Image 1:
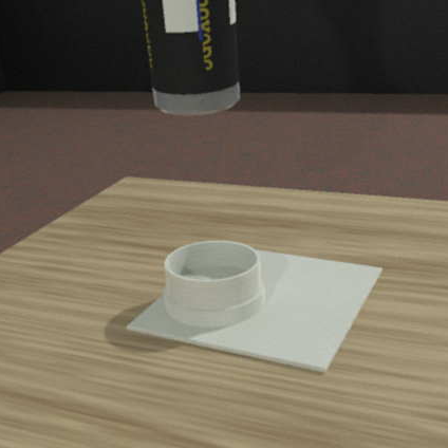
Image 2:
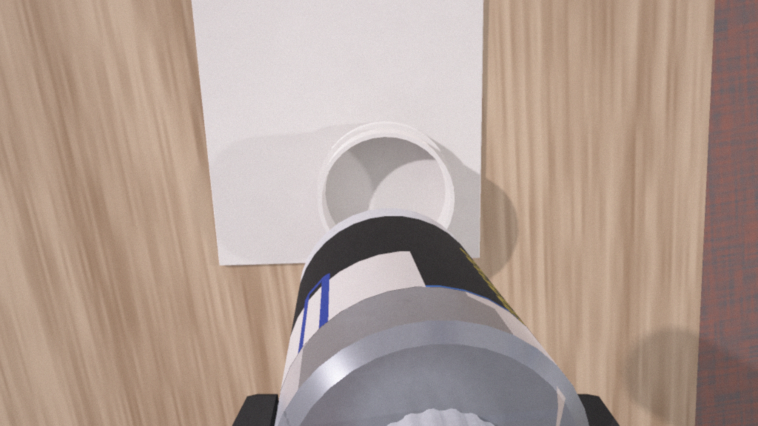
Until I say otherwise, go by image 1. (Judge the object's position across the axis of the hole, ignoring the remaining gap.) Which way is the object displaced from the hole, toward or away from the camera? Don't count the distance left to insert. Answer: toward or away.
away
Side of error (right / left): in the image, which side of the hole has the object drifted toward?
Left
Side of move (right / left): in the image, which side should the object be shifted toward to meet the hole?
Right
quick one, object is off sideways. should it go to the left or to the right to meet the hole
to the right
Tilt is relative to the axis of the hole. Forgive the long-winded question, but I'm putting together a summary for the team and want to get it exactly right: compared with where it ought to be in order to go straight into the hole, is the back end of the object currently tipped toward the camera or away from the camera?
Toward
